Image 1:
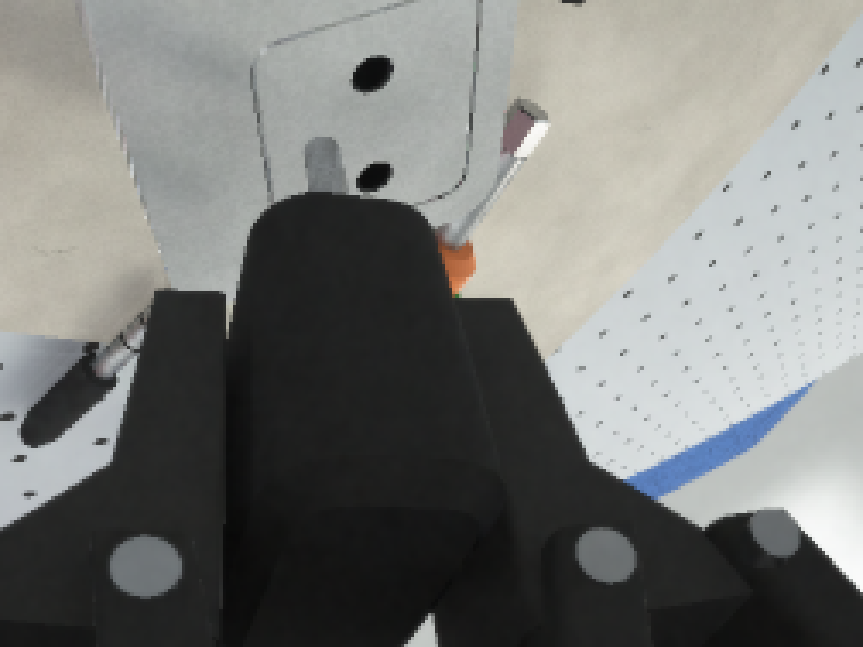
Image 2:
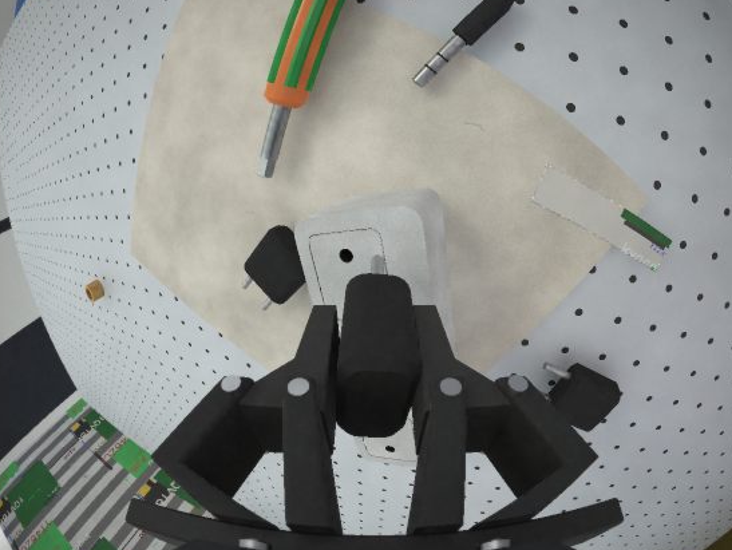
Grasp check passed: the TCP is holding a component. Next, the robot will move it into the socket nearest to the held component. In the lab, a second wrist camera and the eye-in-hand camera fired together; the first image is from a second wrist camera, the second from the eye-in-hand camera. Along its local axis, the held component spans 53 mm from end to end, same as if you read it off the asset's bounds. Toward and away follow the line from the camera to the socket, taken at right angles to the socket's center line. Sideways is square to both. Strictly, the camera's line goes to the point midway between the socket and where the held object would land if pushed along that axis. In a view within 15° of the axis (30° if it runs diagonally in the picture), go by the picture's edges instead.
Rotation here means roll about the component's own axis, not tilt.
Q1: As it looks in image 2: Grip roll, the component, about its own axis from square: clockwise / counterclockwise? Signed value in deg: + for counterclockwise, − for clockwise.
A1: -5.6
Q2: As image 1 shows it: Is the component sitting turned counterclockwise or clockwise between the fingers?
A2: Clockwise
